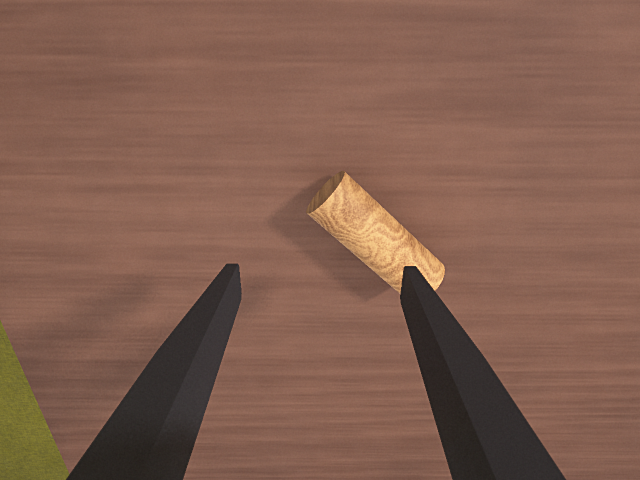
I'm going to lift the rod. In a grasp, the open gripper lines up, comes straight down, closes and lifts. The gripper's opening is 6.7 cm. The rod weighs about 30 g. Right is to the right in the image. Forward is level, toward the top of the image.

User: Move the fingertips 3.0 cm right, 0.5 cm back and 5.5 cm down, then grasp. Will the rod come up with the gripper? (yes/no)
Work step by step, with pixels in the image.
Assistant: Open fingertips: (315, 235) and (436, 237)
Their height above the table: 1.1 cm
Way in: clear.
The fingers overlap it by 1.8 cm from their tips.
Width at the pads: 4.6 cm
Once gripped, the pads press on it head-on.
Weight: about 30 g
Center of mass: (377, 239), 0.0 cm horizontally from the middle of where it's gripped
The pads can hold that.
Answer: yes

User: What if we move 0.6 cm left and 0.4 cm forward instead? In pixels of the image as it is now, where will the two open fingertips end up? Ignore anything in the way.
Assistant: (225, 271) and (388, 273)

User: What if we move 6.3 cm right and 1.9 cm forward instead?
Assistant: (397, 239) and (568, 241)
